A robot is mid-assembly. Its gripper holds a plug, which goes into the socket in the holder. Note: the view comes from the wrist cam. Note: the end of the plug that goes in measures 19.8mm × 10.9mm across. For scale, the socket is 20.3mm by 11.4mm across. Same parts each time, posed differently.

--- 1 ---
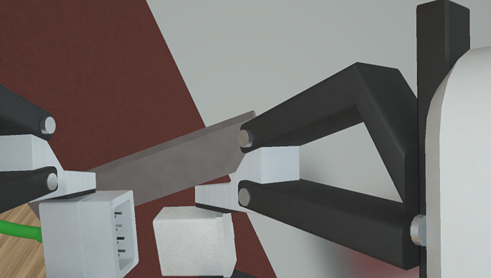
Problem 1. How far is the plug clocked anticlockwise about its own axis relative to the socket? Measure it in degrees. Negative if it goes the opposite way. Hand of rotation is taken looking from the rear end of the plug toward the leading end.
10
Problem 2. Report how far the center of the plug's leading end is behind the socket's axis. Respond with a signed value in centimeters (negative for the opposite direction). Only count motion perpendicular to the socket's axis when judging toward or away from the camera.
0.5
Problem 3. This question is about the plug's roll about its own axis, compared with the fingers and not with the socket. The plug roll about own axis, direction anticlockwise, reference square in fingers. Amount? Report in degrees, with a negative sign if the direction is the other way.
15
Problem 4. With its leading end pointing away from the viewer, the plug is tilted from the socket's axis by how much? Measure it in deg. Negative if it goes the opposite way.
1

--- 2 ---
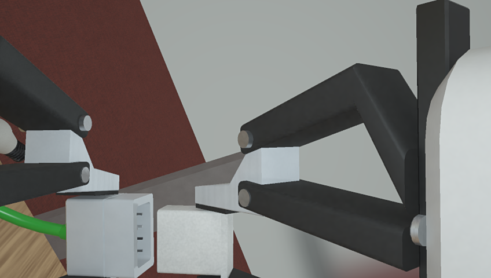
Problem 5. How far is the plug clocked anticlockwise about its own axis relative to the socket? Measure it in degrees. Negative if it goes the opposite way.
0
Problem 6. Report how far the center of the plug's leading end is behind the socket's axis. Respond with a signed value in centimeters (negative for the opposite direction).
-0.5
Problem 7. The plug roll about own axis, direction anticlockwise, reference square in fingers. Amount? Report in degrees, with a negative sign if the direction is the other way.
0
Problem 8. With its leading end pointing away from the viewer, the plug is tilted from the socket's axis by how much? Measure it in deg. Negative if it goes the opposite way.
-3

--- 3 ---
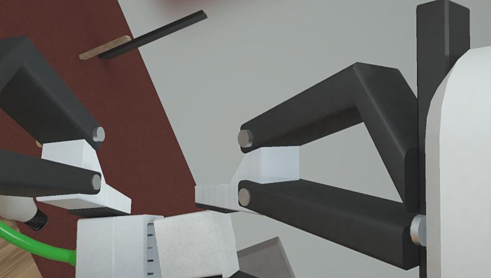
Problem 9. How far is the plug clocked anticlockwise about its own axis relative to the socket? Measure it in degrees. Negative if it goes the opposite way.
6
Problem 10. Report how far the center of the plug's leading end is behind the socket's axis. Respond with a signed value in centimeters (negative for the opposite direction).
-0.1
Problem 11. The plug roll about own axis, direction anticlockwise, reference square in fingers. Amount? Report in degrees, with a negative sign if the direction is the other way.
-5
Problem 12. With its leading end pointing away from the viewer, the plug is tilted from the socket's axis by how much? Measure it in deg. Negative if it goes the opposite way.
4

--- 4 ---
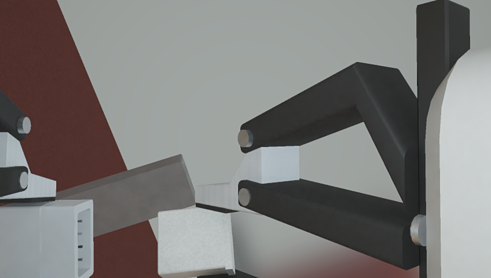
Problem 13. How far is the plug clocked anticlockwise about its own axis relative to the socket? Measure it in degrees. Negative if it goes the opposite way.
-27
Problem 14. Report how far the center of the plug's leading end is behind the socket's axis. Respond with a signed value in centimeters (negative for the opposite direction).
-0.2
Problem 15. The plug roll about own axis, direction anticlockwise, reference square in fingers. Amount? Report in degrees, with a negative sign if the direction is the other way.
-28
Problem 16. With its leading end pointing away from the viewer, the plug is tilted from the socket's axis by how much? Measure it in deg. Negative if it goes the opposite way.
3

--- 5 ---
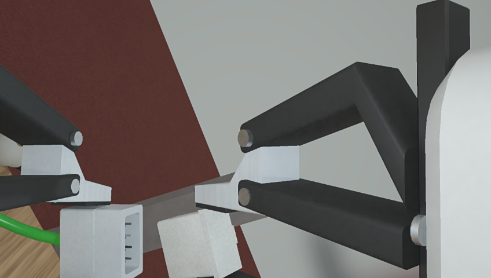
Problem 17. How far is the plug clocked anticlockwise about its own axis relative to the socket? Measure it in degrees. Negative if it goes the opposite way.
2
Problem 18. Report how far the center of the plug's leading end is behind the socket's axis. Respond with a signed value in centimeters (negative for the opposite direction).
-0.4
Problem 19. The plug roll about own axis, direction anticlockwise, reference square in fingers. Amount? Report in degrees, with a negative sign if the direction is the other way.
3
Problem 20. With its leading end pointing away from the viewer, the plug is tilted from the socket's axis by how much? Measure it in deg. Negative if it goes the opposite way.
28

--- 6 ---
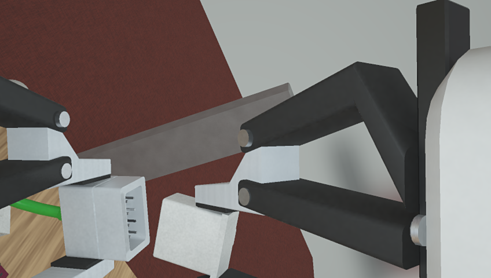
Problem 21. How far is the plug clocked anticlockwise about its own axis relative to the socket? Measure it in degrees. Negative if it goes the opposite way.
-5
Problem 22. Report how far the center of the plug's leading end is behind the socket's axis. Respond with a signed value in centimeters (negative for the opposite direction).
-0.4
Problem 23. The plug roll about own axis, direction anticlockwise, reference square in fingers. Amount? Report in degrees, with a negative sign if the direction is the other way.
4

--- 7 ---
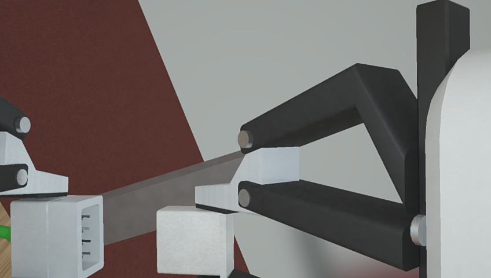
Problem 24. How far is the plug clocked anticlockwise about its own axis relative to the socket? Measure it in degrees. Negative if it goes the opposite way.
0
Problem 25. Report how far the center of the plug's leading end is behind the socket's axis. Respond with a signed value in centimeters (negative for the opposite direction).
0.0
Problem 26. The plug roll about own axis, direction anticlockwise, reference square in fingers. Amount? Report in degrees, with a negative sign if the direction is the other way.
0
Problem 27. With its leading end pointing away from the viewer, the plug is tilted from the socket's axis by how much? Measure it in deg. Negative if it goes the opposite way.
0

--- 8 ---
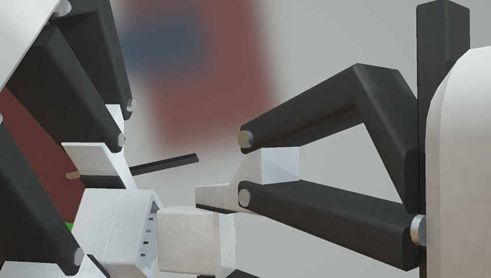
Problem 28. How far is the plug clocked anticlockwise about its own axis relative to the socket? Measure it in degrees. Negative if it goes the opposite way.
34
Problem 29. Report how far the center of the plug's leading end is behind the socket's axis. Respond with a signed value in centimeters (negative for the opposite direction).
0.2
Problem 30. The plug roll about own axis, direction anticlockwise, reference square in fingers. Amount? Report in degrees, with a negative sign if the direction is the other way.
0
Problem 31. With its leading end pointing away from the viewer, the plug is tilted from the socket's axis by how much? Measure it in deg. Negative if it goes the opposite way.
13
